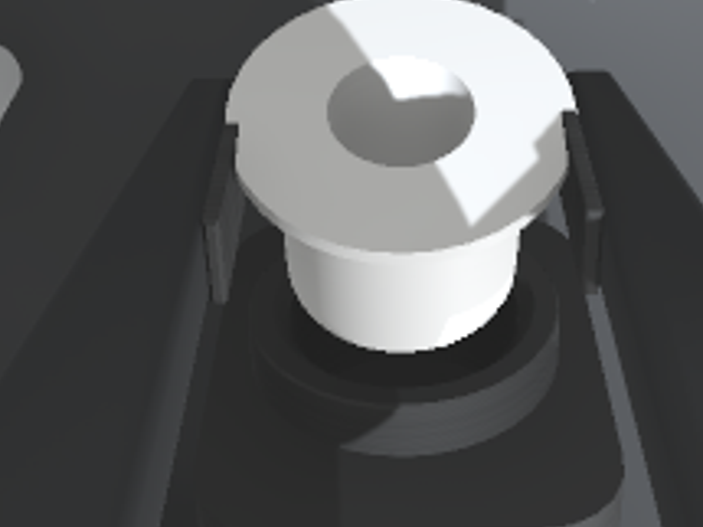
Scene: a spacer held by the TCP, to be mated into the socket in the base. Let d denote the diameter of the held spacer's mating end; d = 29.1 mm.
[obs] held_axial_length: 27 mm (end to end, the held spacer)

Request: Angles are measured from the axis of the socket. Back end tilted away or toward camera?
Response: toward
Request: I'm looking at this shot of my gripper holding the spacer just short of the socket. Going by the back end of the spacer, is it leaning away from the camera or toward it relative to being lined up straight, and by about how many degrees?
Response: Toward the camera, 19°
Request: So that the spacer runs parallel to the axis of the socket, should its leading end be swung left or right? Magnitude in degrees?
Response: 1 degree right
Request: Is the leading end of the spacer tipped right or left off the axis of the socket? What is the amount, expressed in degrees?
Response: 1 degree left
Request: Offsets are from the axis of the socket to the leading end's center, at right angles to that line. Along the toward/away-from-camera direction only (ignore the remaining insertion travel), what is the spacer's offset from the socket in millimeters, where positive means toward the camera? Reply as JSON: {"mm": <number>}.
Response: {"mm": 7.7}
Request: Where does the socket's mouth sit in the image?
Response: [403, 299]
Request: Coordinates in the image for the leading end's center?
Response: [401, 252]
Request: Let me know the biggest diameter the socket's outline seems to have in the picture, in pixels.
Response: 231
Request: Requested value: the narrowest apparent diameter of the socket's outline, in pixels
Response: 142
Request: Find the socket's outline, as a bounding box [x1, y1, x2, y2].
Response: [288, 234, 519, 376]
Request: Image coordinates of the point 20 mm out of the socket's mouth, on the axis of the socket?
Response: [401, 175]
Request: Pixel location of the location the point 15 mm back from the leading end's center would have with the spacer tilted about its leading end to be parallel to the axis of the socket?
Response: [399, 150]
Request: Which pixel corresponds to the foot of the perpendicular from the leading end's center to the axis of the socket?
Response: [401, 218]
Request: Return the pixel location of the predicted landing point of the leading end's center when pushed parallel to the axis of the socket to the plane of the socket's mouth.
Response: [403, 335]
